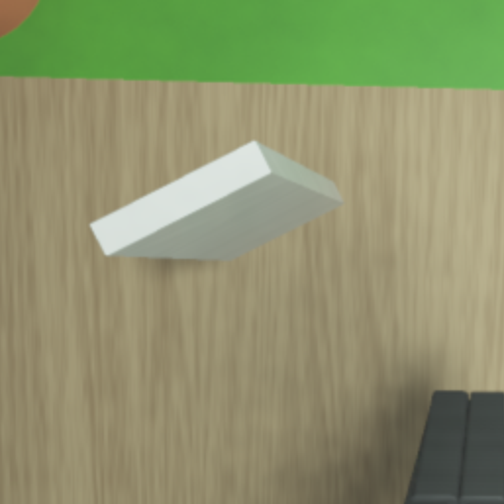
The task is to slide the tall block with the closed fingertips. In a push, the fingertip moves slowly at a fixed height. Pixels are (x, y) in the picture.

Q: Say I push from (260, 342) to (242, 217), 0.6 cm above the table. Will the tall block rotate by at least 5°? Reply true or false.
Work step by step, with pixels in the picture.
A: In the picture, it goes mostly up.
The center of mass is at (240, 212). Projected to the push's height, it's at (277, 220).
The push's line passes left of the center of mass.
Pushing up, left of the center of mass, turns it clockwise.
Answer: true
